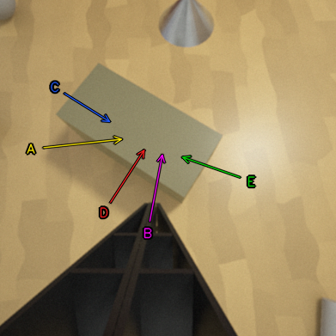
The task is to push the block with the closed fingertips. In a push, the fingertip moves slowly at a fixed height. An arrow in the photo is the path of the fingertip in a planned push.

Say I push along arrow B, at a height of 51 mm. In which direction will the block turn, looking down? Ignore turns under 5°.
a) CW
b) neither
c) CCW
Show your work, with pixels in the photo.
The push goes from (149, 221) to (162, 155).
In the photo, it goes mostly up.
The center of mass is at (143, 138). Projected to the push's height, it's at (140, 132).
The push's line passes right of the center of mass.
Pushing up, right of the center of mass, turns it counterclockwise.
Answer: c
